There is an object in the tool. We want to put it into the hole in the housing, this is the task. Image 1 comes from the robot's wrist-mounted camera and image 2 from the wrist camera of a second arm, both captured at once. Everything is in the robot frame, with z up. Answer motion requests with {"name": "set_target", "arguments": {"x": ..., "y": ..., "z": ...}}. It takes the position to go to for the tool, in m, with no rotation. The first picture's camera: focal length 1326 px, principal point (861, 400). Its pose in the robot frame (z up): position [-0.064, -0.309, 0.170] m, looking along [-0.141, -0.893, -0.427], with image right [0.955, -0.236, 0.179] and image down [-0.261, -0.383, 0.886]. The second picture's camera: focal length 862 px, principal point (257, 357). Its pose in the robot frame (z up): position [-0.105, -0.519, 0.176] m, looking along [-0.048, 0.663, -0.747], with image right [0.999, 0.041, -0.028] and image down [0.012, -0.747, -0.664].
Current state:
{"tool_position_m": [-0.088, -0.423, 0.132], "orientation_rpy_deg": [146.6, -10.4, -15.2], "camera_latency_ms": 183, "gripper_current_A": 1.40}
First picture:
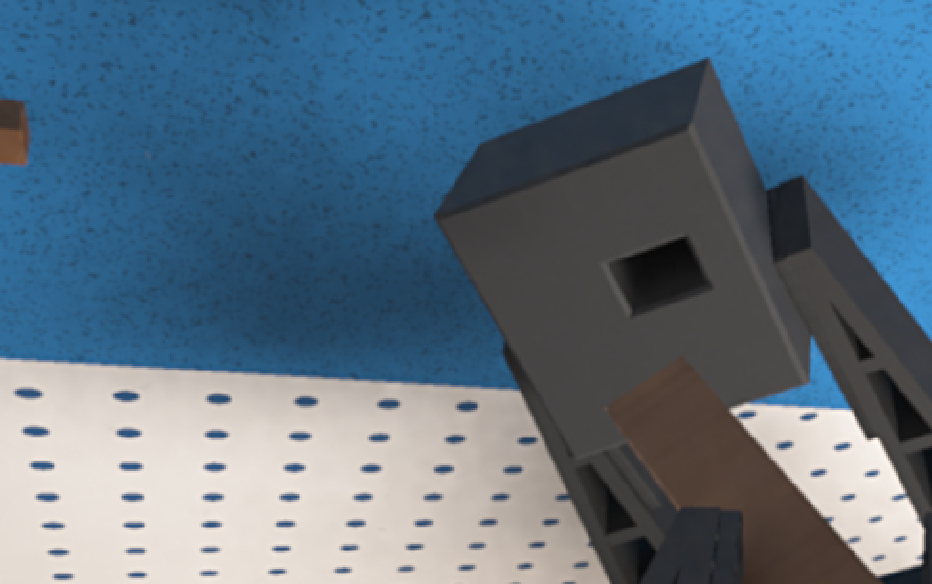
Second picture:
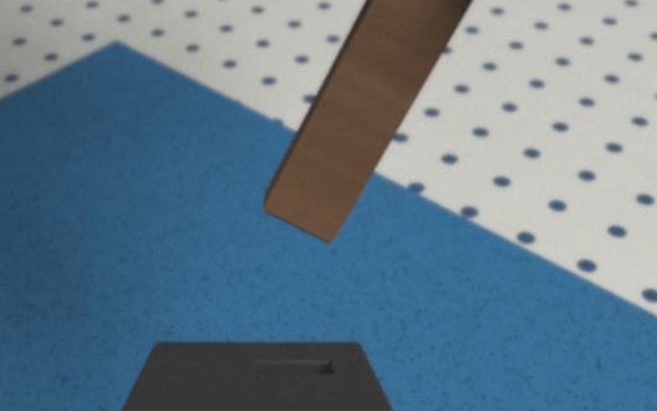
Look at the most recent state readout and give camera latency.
183 ms

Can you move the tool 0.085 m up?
{"name": "set_target", "arguments": {"x": -0.088, "y": -0.423, "z": 0.217}}

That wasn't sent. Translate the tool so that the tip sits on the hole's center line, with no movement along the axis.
{"name": "set_target", "arguments": {"x": -0.088, "y": -0.419, "z": 0.129}}
